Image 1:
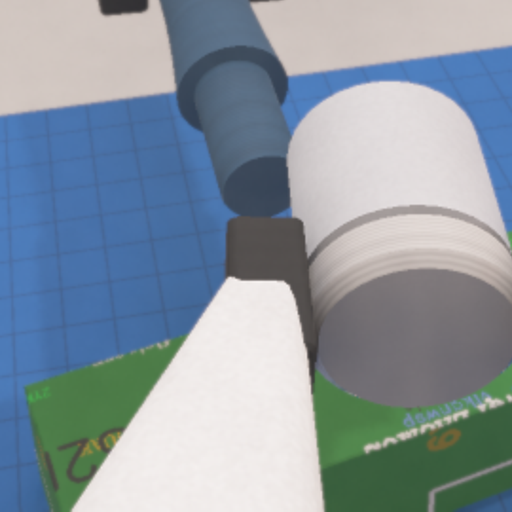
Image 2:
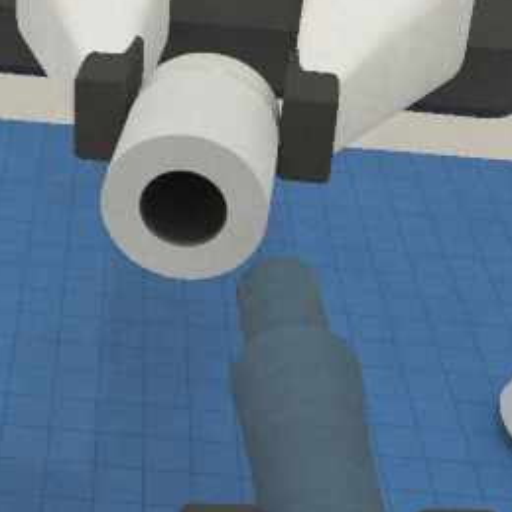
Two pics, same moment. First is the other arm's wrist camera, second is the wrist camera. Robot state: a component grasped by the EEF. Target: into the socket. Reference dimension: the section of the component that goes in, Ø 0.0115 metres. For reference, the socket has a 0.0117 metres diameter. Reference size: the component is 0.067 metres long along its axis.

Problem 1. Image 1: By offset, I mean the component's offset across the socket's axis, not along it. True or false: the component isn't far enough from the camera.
False
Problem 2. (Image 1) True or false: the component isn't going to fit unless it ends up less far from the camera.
True
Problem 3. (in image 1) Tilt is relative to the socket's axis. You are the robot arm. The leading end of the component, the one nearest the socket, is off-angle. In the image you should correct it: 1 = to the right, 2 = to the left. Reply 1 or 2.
2
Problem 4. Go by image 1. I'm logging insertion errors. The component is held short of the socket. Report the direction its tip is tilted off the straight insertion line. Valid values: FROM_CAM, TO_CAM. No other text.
FROM_CAM
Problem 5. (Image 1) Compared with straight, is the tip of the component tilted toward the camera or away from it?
The tip is tilted 3° away from the camera.
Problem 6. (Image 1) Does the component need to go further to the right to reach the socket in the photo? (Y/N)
Y
